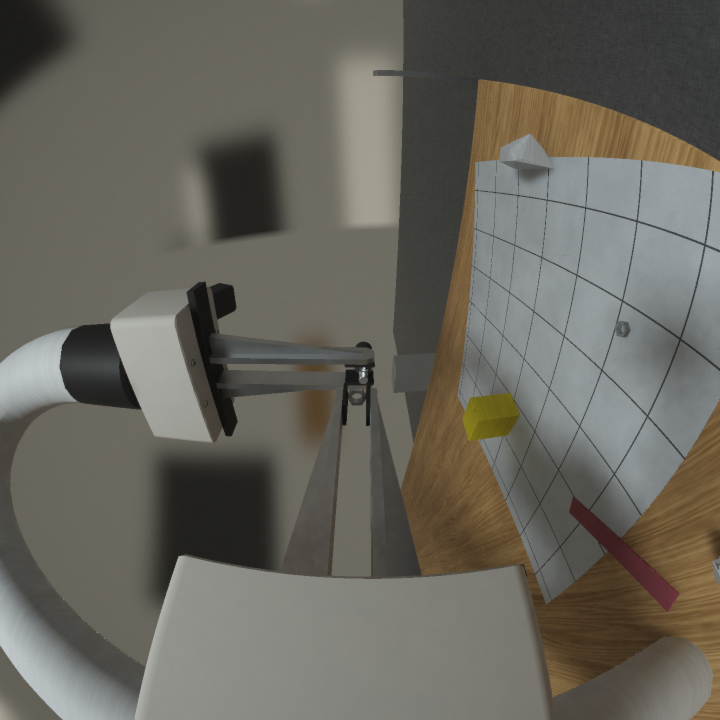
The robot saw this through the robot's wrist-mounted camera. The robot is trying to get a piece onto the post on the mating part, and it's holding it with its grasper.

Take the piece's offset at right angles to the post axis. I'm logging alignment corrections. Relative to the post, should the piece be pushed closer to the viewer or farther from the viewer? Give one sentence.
It should be pushed farther from the viewer.

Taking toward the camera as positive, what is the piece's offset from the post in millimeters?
2 mm

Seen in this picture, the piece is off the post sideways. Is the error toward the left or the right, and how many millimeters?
Toward the left, 4 mm

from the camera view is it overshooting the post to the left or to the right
to the left

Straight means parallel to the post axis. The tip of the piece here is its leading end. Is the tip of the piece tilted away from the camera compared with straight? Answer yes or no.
yes

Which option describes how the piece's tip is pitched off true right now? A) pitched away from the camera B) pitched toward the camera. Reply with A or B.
A
